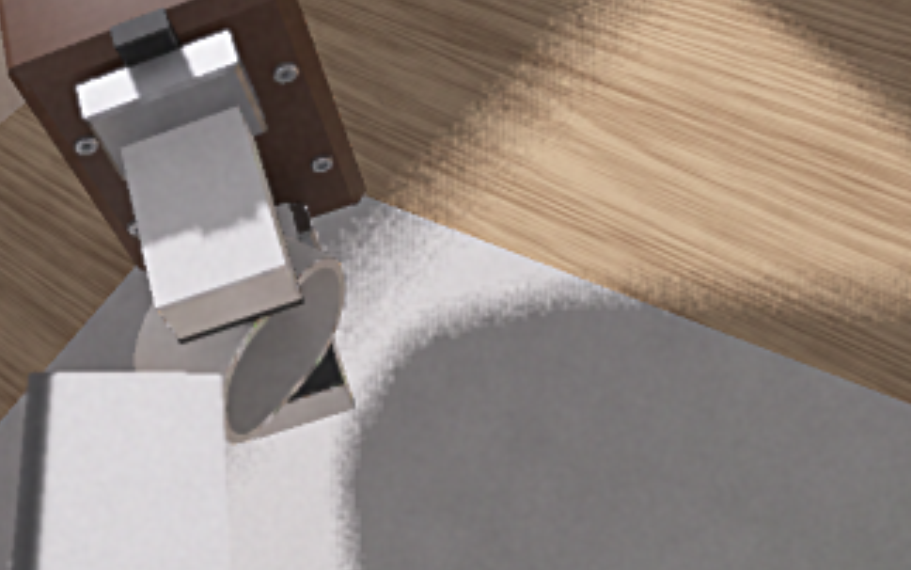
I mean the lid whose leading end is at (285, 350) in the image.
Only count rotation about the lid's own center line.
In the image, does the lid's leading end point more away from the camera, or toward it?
toward
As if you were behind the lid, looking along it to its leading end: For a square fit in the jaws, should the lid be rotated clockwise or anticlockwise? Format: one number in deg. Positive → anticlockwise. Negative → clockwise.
-18
